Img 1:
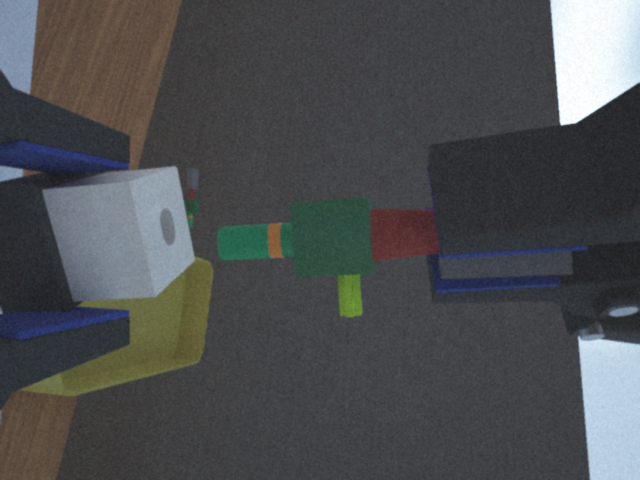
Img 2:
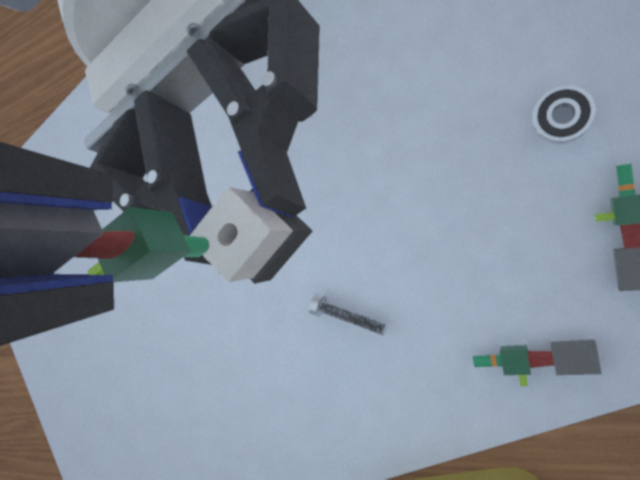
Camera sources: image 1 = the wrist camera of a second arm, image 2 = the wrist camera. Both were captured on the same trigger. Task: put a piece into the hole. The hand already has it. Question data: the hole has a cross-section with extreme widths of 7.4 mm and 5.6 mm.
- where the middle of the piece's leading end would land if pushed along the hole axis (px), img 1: (173, 247)
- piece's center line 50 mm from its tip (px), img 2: (25, 243)
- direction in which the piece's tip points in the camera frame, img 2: [0.36, 0.03, 0.93]
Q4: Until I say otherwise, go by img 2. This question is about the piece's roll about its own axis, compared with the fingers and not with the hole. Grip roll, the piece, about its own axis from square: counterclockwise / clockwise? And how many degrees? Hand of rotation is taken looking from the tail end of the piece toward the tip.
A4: counterclockwise, 31°
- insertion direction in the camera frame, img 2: [0.32, 0.00, 0.95]
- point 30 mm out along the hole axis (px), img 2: (161, 233)
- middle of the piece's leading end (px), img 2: (200, 246)
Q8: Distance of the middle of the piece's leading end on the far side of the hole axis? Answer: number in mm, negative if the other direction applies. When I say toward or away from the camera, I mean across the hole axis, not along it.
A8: 2.6
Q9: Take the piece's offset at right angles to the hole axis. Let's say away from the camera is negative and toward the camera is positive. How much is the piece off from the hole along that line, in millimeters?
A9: -2.6 mm
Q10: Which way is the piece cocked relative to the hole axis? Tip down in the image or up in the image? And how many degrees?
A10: down, 2°
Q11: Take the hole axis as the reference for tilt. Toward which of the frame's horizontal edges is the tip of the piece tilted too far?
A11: Toward the bottom edge
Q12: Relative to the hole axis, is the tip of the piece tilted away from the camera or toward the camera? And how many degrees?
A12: toward, 2°
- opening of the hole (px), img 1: (168, 226)
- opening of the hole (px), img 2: (227, 234)
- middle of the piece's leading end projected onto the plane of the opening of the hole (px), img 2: (219, 246)
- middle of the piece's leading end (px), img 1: (221, 243)
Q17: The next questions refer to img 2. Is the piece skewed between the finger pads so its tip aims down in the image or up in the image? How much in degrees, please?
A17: down, 2°
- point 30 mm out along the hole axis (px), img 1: (320, 214)
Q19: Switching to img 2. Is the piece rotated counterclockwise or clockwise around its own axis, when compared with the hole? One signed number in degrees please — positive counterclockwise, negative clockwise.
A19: -16
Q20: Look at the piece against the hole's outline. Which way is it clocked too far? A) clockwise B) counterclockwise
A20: A
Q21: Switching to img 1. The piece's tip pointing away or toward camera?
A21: away
